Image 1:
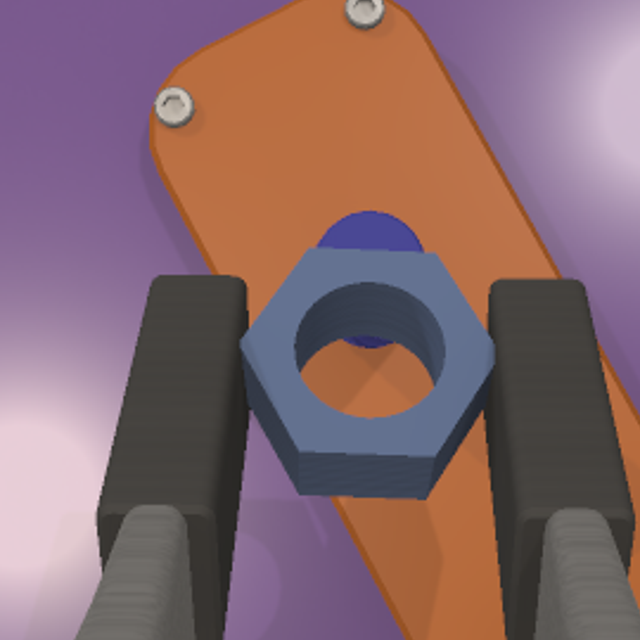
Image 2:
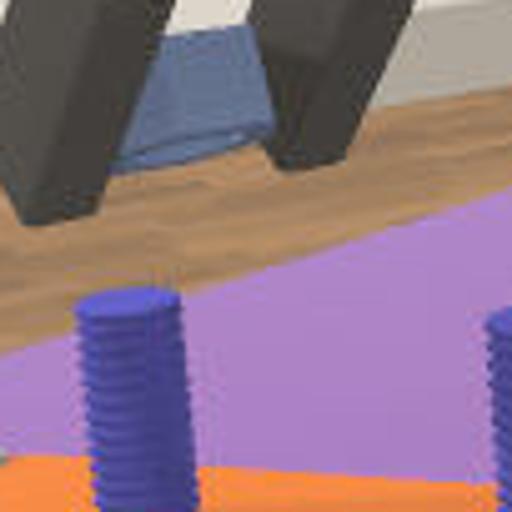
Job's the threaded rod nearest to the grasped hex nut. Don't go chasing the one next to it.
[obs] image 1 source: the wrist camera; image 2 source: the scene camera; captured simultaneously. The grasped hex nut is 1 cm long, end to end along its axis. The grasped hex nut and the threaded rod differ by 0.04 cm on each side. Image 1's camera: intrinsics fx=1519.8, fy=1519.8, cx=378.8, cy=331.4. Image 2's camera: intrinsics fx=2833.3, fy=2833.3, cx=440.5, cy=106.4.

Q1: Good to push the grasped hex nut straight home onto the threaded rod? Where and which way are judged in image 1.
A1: Not yet. Swing the grasped hex nut's tail end 2° to the left and 20° toward the bottom of the picture, pivoting on its lower end. Move the grasped hex nut 15.3 mm toward the top of the picture. Then guide it straight on.
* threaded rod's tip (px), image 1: [370, 265]
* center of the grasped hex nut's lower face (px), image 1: [365, 398]
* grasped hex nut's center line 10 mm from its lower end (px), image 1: [370, 349]
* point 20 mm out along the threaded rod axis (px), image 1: [370, 227]
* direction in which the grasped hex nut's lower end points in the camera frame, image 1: [-0.05, 0.45, 0.89]
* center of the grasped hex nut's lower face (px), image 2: [183, 150]
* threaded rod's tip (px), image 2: [127, 299]
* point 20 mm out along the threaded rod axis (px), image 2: [109, 116]
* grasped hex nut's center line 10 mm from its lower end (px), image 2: [161, 56]
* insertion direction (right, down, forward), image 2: [0.08, 0.98, 0.17]
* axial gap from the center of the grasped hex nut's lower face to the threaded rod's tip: 18.0 mm
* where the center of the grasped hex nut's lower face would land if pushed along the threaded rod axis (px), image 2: [199, 322]
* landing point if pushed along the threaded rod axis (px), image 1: [365, 413]
